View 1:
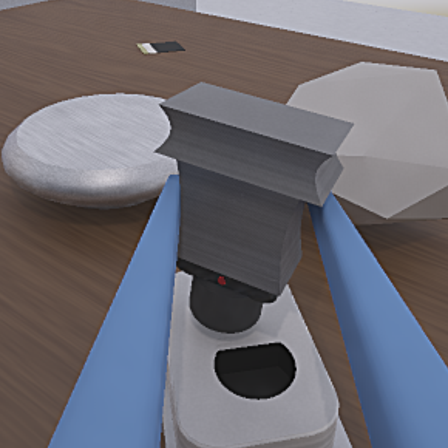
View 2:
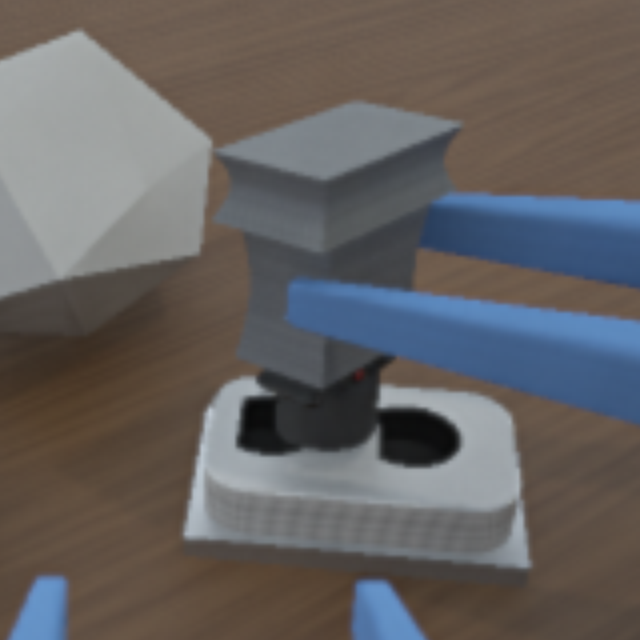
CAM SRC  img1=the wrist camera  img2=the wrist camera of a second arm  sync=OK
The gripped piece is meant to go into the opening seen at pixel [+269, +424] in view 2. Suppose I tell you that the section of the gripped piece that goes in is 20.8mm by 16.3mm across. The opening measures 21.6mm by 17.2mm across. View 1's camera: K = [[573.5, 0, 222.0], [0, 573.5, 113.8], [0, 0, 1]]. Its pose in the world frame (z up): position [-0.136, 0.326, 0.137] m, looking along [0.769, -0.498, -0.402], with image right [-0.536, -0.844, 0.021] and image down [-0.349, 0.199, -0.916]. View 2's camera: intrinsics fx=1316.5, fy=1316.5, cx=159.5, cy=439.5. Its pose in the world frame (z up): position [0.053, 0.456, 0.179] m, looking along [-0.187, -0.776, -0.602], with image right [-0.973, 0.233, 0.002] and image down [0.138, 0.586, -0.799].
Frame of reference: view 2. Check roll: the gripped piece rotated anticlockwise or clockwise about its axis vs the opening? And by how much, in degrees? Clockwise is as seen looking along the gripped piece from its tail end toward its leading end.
Clockwise, 35 degrees
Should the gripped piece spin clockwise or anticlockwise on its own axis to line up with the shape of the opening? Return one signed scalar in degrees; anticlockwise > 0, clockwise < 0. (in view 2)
35
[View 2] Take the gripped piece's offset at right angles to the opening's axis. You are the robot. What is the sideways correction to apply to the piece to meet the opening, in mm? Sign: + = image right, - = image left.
-11.4 mm
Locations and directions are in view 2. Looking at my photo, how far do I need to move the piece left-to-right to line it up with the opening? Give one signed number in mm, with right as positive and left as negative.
-11.4 mm
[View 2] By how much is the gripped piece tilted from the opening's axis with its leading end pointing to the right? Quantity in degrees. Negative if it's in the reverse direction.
2
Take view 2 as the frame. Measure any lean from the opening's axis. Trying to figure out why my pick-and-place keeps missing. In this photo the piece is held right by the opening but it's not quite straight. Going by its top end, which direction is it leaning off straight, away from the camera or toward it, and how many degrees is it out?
Away from the camera, 8°
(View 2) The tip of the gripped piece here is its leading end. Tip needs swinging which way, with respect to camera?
Away from the camera.
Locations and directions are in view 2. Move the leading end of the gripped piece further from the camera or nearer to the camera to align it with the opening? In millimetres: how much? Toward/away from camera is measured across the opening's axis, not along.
Further, 4.8 mm
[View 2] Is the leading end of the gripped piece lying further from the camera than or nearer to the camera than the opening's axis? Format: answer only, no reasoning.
Nearer
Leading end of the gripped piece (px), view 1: x=224, y=308
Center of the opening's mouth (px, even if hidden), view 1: x=231, y=290
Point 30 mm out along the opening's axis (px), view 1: x=234, y=207
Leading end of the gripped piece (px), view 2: x=324, y=427
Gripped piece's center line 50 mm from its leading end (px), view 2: x=338, y=190
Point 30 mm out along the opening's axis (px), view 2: x=277, y=300
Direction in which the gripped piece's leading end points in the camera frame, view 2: [0.01, 0.87, 0.49]
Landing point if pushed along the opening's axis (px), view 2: x=323, y=442
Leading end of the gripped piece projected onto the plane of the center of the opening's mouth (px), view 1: x=224, y=318
